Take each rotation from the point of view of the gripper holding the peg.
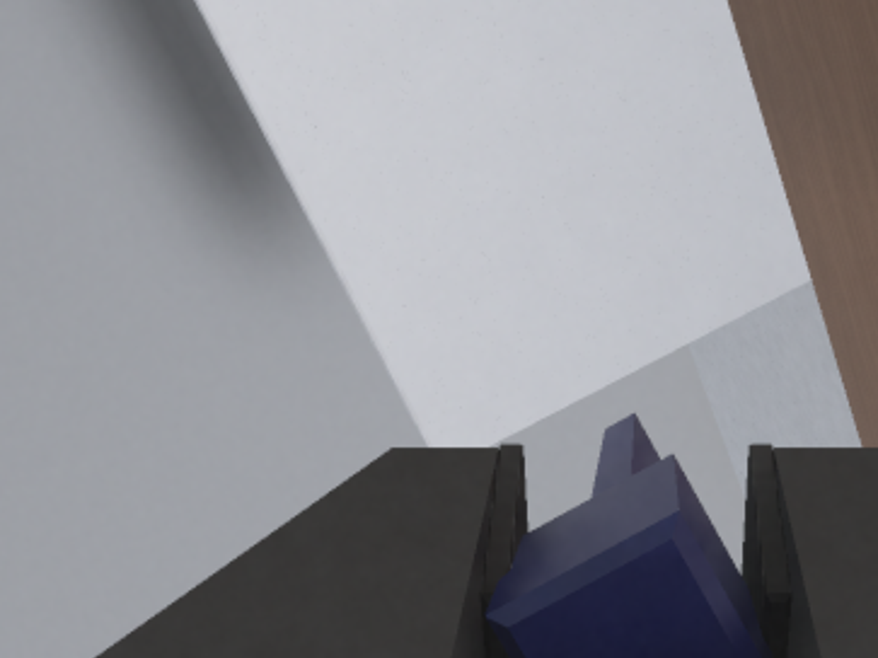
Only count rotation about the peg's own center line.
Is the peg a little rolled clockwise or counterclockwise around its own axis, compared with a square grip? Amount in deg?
29° counterclockwise
